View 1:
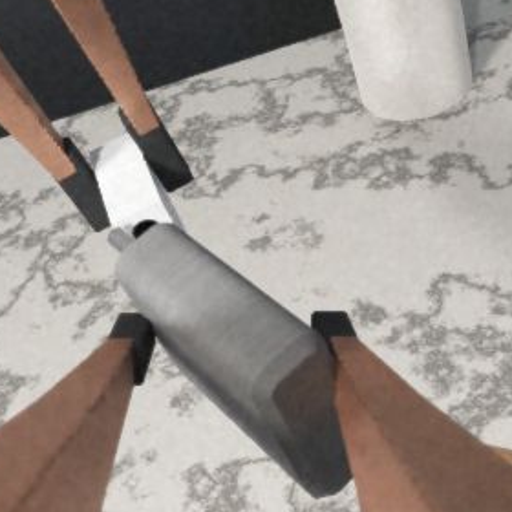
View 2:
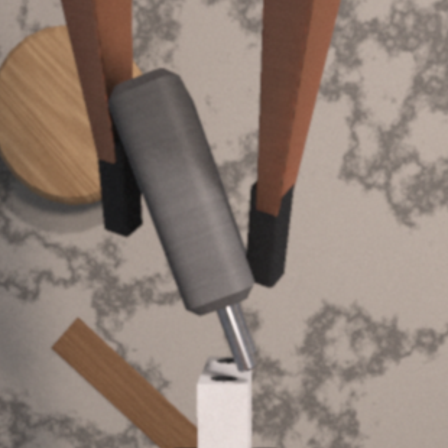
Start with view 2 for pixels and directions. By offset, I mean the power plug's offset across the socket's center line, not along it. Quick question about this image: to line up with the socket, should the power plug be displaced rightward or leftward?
It should be displaced leftward.
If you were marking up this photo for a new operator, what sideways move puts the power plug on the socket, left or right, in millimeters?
Left, 5 mm
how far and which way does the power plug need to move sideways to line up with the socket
5 mm left
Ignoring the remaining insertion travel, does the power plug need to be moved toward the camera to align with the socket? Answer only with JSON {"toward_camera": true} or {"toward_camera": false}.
{"toward_camera": false}
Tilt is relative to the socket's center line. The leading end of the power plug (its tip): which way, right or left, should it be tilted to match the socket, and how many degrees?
Left, 20°
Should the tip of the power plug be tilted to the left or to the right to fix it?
The tip should be tilted to the left.
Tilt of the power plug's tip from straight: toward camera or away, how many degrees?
Toward, 3°
